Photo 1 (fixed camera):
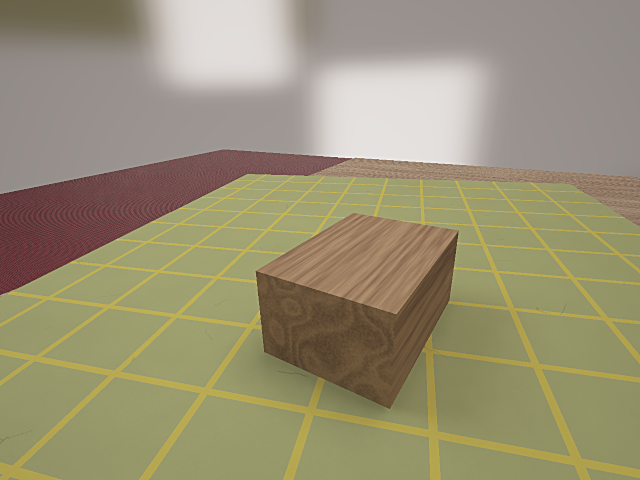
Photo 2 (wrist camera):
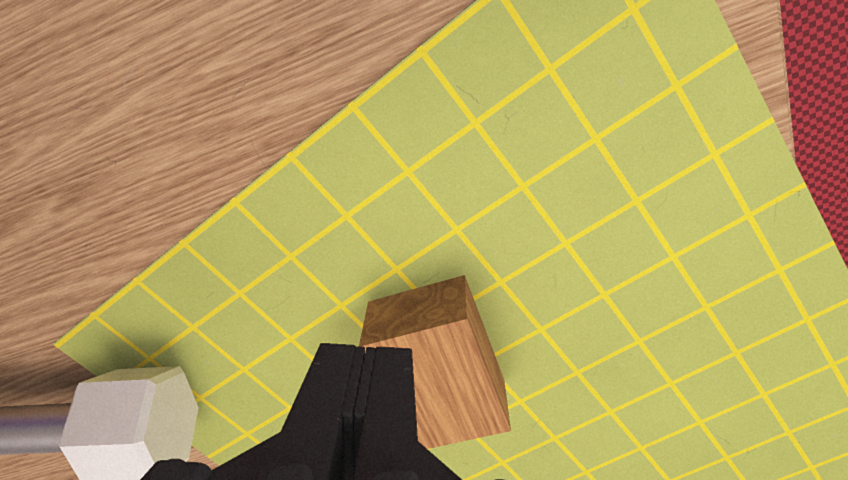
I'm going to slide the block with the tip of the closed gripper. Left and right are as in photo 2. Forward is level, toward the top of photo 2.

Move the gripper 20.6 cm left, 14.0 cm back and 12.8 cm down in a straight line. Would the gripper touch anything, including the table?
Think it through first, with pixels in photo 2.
Path of the gripper's tip: (366, 391) to (22, 400)
Height above the table: 14.0 cm to 1.2 cm
After 21.9 cm, a finger hits the dumbbell at (78, 418).
Answer: Yes
